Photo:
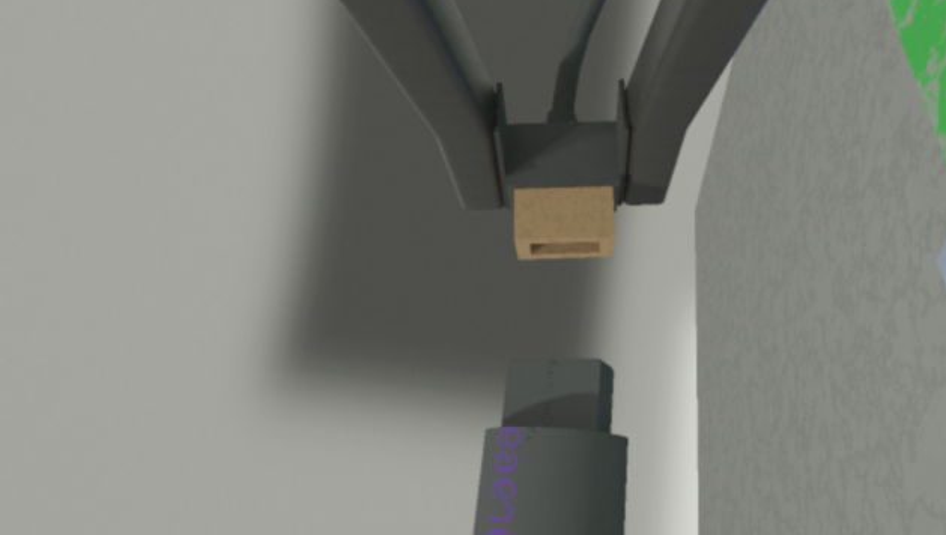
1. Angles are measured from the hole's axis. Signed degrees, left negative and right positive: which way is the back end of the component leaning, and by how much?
-6°
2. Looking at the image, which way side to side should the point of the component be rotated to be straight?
Left
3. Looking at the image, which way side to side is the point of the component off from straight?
Right
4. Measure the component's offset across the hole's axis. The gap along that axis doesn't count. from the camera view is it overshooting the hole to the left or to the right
to the left
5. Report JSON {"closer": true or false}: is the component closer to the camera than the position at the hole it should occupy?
{"closer": true}
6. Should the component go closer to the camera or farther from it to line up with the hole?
Farther
